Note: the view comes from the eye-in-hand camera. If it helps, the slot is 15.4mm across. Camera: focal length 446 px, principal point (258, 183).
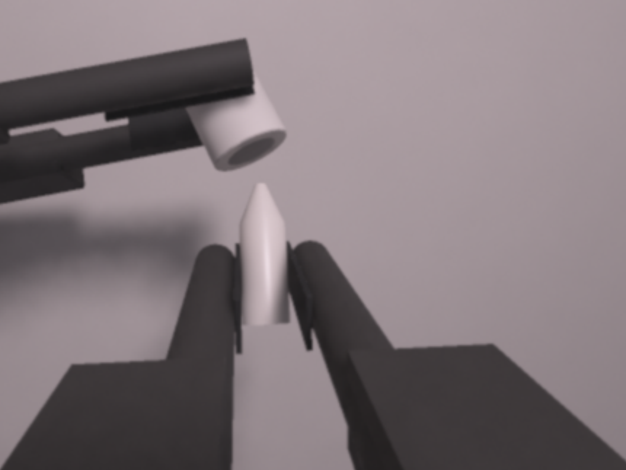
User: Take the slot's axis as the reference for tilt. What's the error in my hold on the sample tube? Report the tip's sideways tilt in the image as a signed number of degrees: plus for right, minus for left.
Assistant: 23°
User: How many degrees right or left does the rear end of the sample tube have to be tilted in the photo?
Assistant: 23° right.
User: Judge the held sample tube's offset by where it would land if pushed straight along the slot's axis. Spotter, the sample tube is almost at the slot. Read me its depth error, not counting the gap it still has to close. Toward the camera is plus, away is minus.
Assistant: -4.5 mm
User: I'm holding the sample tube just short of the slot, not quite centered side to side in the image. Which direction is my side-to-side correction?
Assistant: Rightward.
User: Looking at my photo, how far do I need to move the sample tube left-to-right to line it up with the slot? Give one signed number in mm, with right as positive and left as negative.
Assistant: +2.1 mm
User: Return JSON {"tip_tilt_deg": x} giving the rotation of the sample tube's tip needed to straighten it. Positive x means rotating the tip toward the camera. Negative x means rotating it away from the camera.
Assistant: {"tip_tilt_deg": 4}
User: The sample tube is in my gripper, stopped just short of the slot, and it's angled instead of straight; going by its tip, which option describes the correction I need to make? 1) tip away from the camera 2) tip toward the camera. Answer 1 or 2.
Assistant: 2
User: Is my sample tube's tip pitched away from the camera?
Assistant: Yes.
